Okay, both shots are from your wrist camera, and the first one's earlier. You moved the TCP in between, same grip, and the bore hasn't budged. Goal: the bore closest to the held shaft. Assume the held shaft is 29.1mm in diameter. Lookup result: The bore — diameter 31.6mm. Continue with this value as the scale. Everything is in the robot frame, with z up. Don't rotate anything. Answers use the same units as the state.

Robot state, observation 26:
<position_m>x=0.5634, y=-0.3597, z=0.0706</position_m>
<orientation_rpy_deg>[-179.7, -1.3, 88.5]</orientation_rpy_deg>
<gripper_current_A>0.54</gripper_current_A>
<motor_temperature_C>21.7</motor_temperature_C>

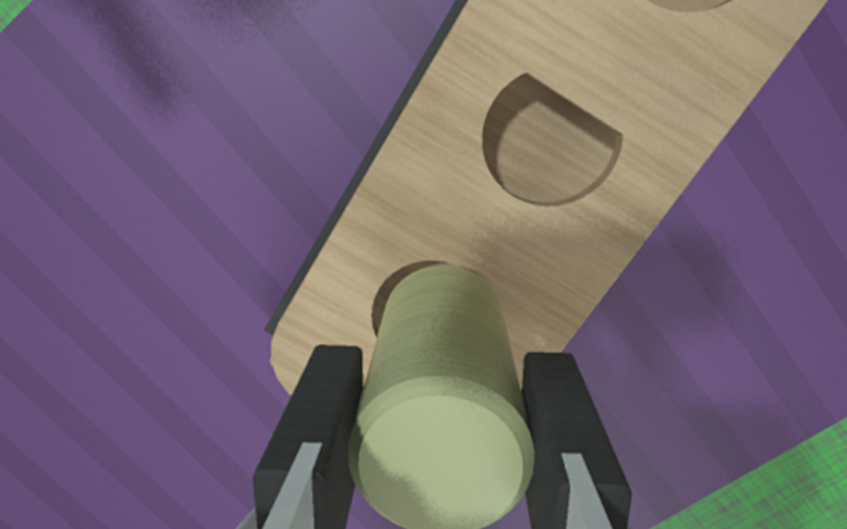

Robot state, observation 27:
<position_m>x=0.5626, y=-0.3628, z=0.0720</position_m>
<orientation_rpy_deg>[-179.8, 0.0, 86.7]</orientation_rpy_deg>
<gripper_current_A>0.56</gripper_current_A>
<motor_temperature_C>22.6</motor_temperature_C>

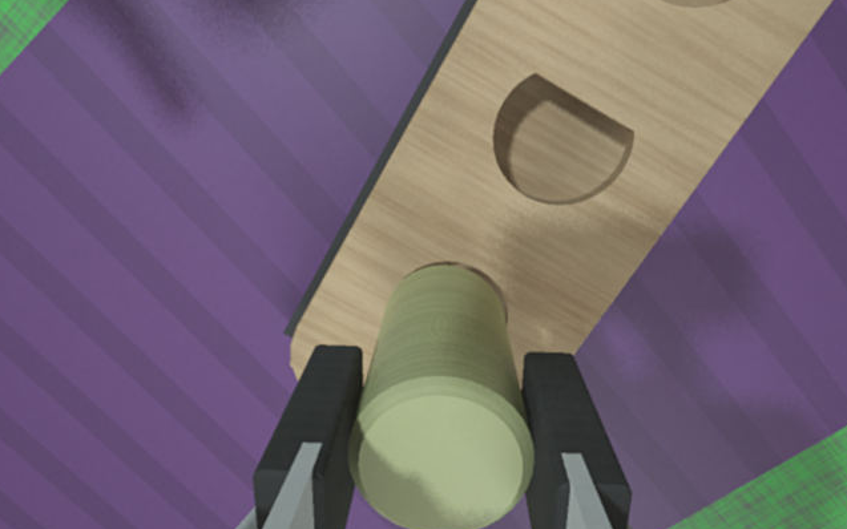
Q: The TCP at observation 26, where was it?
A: x=0.5634, y=-0.3597, z=0.0706
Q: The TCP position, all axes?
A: x=0.5626, y=-0.3628, z=0.0720
